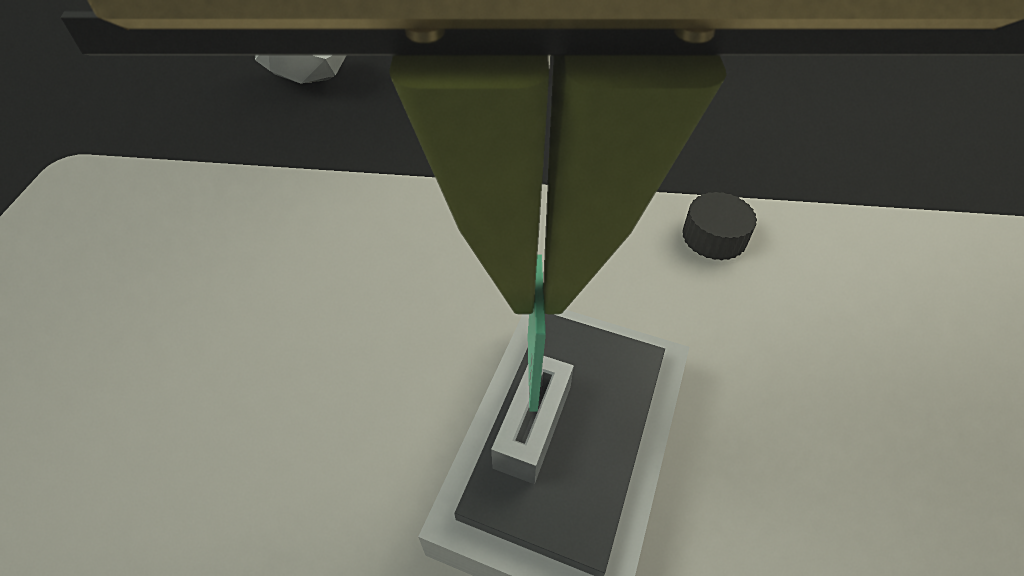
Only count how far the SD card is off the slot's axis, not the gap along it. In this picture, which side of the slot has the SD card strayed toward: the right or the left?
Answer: It has strayed toward the left.
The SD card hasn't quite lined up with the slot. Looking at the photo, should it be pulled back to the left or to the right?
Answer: It should be pulled back to the right.
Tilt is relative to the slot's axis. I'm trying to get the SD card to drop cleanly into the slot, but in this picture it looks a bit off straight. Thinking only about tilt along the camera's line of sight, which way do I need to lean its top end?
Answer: Toward the camera
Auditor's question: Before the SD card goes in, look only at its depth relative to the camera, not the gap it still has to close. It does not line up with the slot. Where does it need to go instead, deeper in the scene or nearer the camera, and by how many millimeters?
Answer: Deeper in the scene, 4 mm
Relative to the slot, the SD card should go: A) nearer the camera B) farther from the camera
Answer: B
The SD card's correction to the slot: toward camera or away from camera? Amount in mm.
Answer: Away from camera, 4 mm.
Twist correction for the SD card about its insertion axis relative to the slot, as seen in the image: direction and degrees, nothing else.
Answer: clockwise 21°
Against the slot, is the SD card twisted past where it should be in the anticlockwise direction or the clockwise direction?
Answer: anticlockwise
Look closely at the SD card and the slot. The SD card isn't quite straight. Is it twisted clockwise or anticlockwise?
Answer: anticlockwise
